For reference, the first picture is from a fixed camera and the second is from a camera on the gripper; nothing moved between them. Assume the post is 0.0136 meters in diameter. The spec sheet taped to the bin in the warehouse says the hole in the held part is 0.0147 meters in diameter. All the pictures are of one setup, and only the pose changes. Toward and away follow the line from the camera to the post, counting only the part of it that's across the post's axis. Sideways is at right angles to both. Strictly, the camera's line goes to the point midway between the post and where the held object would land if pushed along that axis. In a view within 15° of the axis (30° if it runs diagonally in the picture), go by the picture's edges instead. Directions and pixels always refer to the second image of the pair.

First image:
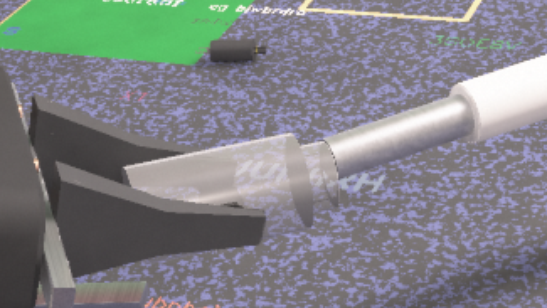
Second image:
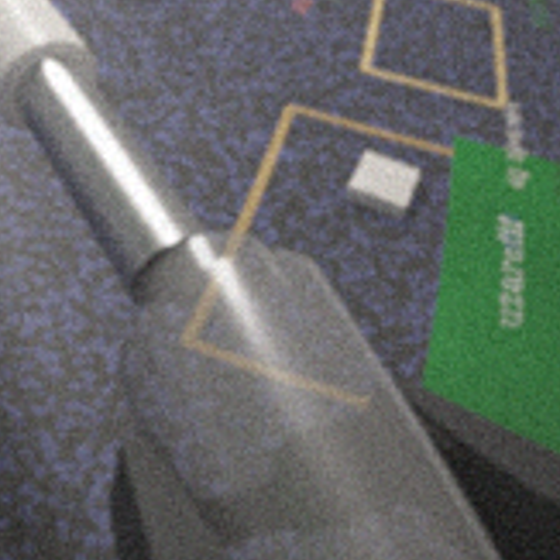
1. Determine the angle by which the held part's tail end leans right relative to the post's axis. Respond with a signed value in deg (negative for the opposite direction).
-5
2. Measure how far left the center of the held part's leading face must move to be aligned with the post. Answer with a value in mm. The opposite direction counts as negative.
+1.7
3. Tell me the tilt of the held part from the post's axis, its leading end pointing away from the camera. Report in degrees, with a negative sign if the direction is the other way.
+7

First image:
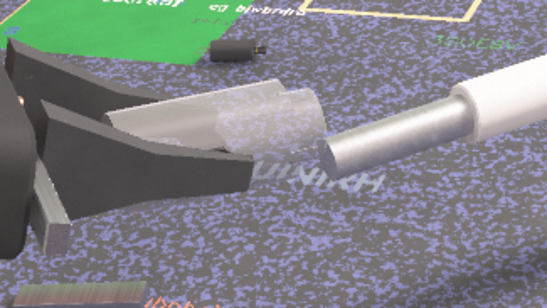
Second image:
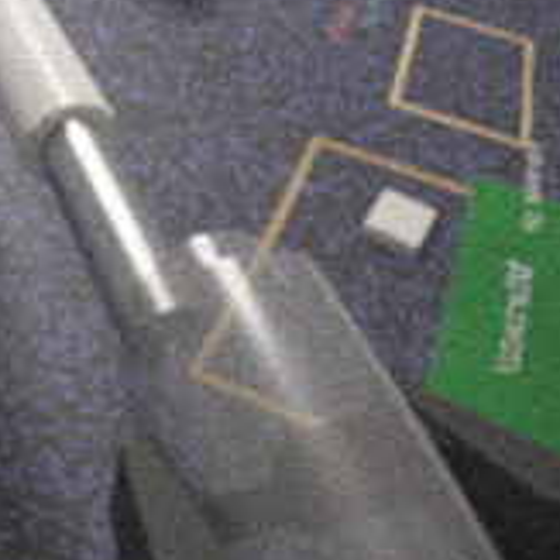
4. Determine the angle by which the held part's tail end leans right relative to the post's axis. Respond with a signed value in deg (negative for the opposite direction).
-1
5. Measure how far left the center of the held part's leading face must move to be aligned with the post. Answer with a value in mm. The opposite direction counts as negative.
+7.4
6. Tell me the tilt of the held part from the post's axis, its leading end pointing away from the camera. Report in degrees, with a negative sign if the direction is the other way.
+6

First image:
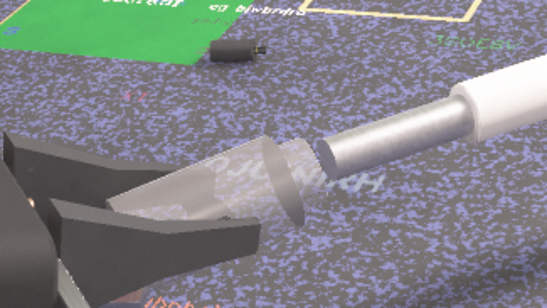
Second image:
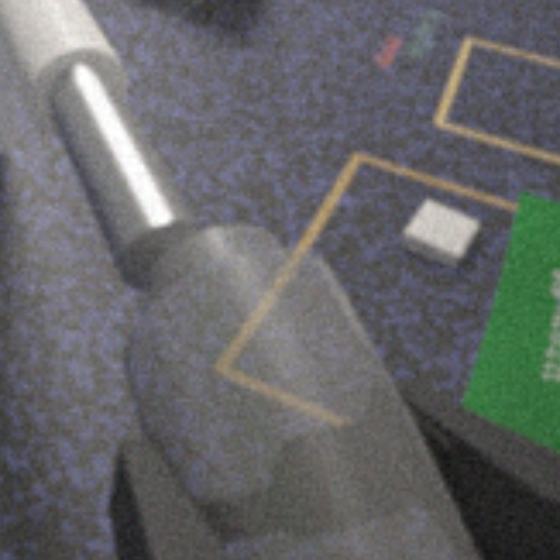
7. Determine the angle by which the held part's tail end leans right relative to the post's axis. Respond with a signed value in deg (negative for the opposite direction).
-4
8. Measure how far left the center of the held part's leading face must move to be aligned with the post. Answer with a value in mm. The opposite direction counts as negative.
+4.4
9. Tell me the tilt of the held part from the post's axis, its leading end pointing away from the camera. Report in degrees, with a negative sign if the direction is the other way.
-4

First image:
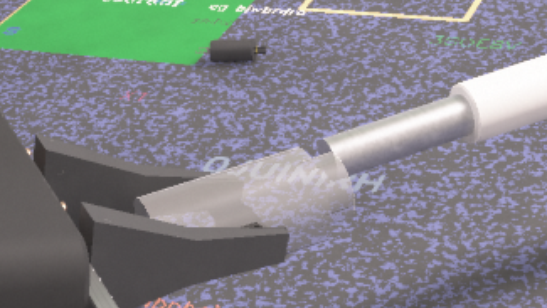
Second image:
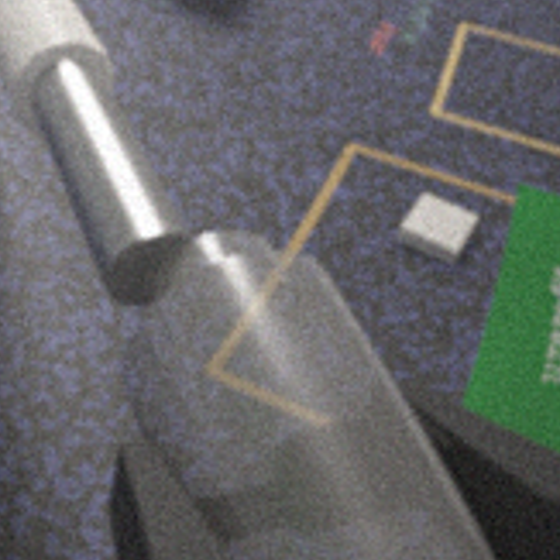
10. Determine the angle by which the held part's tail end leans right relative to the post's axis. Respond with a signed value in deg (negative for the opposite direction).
-1
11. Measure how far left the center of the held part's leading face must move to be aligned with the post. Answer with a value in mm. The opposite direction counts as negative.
+5.5

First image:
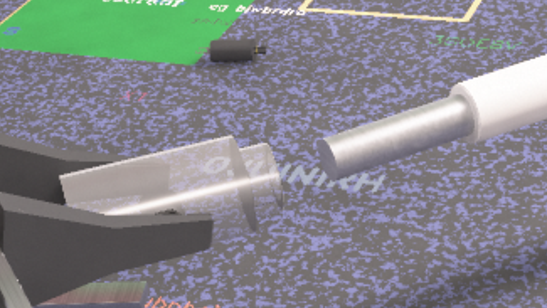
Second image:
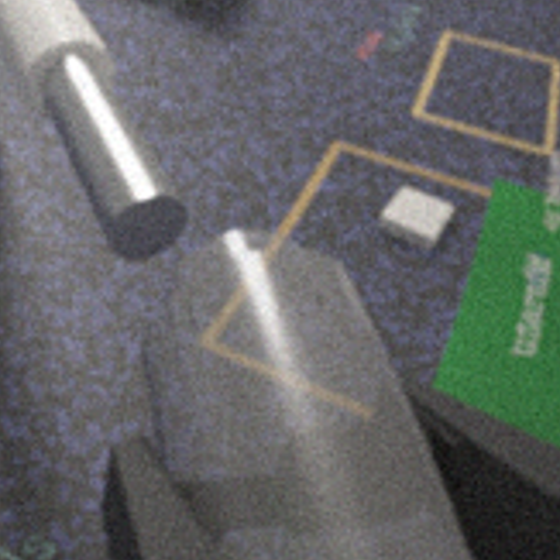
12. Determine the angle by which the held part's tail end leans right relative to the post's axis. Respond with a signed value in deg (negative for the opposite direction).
-8
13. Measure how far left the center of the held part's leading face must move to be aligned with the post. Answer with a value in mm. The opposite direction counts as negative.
+7.2
